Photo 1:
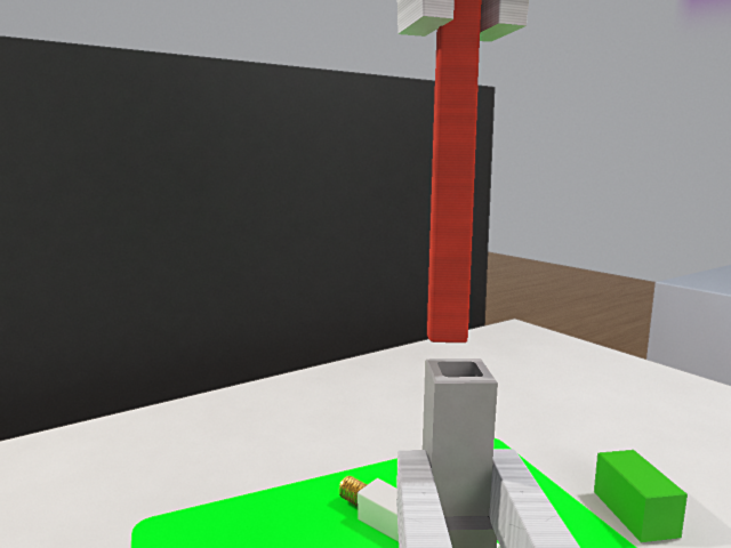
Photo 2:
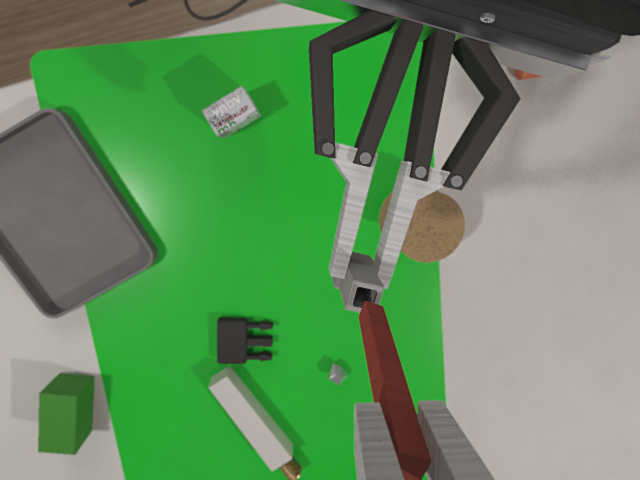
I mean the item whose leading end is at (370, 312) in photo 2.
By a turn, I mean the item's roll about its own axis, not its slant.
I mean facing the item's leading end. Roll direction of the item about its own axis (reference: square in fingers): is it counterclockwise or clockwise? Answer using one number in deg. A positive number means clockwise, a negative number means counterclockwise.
-19.1

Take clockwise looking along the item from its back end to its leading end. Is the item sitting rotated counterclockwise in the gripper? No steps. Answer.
no

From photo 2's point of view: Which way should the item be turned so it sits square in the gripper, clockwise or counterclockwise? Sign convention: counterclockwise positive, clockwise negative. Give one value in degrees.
19.1
